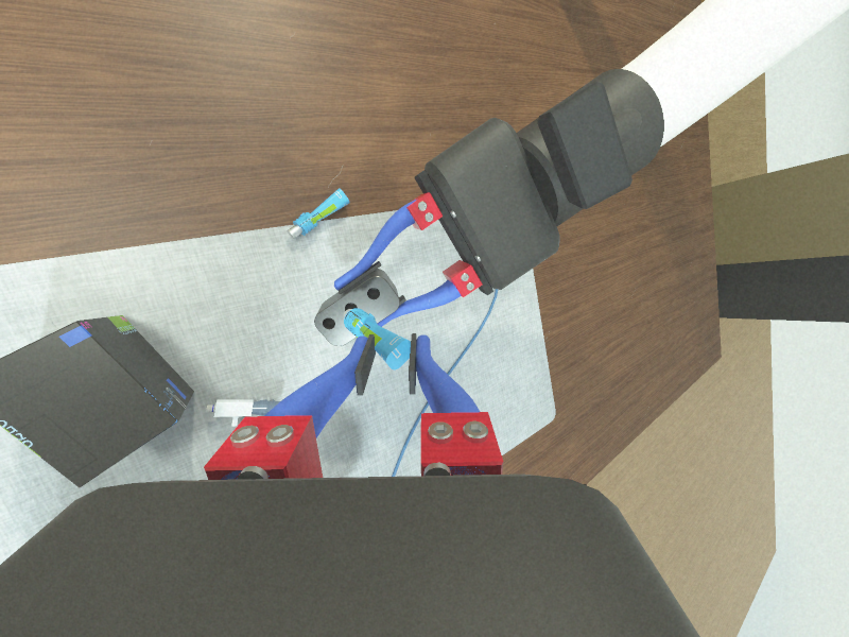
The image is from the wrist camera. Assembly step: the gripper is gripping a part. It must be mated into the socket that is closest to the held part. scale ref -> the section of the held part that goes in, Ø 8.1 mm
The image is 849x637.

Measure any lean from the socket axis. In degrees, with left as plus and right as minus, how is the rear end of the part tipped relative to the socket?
-26°
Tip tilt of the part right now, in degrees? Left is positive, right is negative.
+26°
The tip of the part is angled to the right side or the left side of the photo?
It is angled to the left side.
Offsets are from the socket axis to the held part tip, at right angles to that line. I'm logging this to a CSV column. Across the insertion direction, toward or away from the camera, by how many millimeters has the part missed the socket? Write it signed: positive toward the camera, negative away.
3.3
